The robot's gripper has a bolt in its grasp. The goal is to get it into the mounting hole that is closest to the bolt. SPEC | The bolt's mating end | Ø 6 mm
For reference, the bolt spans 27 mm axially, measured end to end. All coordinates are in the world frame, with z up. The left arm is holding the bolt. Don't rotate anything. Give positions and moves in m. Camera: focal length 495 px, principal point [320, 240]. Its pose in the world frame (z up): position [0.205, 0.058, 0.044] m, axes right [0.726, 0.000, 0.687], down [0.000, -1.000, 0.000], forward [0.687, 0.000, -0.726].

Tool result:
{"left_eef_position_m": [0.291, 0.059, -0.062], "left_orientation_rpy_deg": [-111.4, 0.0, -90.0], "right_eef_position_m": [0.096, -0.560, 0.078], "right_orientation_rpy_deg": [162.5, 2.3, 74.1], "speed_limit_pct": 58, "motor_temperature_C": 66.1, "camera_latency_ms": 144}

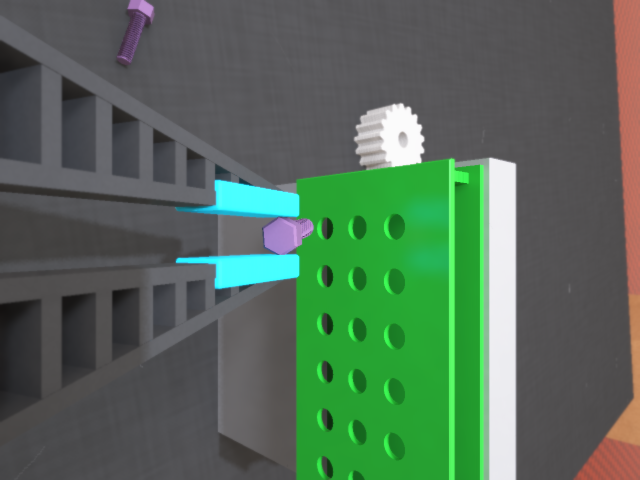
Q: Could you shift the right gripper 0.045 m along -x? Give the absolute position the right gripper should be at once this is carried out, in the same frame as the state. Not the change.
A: [0.051, -0.560, 0.078]
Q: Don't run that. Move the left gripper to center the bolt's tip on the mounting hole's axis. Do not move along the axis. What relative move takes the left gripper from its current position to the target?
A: [0.000, 0.000, 0.000]
